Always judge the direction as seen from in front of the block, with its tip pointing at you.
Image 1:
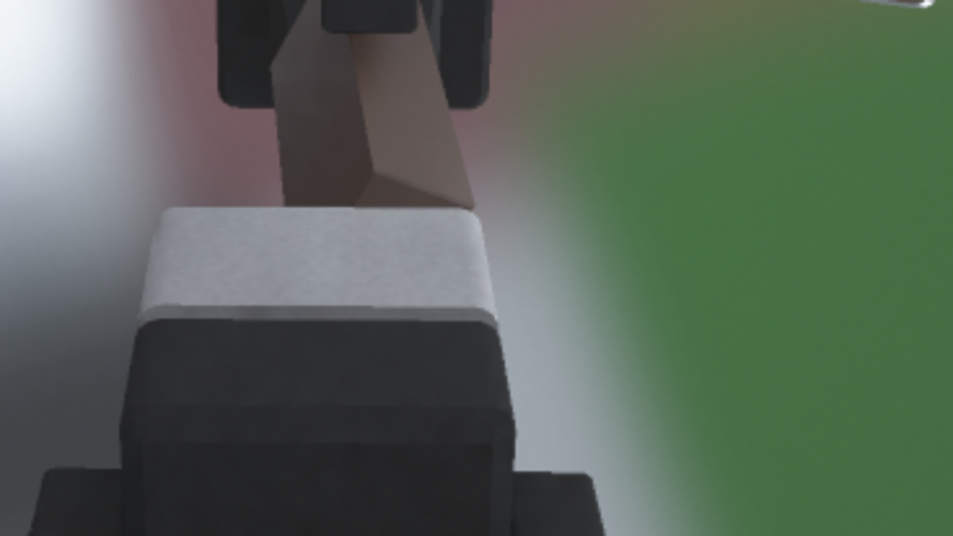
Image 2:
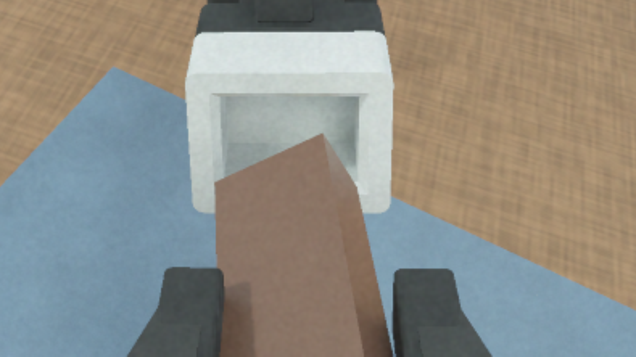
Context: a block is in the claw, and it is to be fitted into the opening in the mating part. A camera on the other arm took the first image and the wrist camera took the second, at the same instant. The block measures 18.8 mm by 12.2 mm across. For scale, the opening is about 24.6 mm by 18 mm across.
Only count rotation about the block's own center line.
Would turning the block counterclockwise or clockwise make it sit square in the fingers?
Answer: counterclockwise

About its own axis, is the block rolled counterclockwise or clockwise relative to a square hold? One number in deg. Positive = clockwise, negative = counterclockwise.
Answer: 26
